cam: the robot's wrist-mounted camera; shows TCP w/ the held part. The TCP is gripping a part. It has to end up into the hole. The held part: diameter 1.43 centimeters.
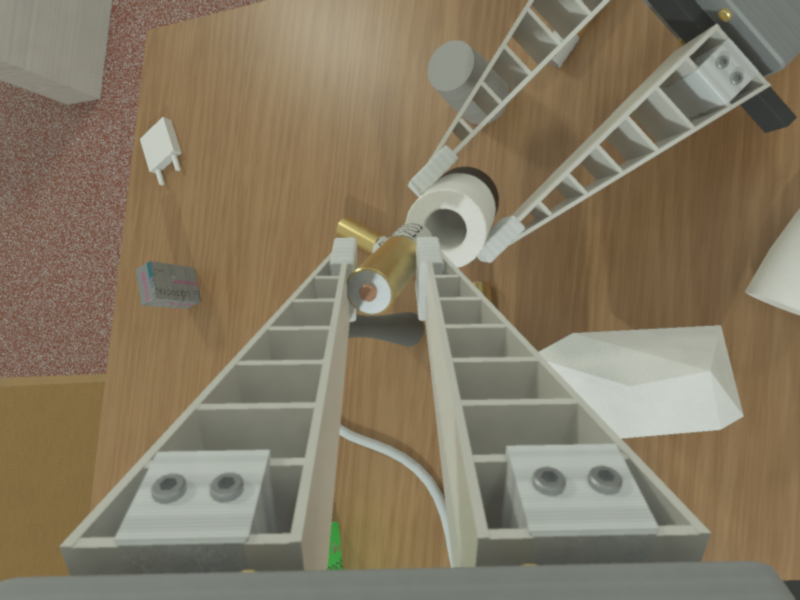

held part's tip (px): x=414, y=241
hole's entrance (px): x=445, y=230
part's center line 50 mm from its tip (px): x=368, y=292
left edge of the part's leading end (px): x=395, y=240
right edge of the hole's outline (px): x=466, y=231
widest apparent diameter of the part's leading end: 40 px
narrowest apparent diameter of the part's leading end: 37 px
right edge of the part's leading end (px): x=433, y=243
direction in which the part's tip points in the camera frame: [0.27, -0.36, 0.89]
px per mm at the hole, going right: 2.7
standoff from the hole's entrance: 8.2 mm
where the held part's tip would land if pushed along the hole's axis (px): x=419, y=235
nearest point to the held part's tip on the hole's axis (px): x=441, y=236

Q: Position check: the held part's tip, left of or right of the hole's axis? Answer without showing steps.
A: left

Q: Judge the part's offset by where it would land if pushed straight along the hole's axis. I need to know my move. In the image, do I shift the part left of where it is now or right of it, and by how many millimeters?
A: Right of it, 9.6 mm

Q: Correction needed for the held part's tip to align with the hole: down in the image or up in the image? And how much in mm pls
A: up, 2.6 mm

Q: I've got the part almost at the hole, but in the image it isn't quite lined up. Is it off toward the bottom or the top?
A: bottom

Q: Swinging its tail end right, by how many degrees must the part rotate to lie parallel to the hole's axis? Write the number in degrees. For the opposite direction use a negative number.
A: 2

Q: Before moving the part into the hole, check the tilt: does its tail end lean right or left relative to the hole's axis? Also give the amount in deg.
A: left, 2 degrees

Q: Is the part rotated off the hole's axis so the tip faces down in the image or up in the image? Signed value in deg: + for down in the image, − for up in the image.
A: -1
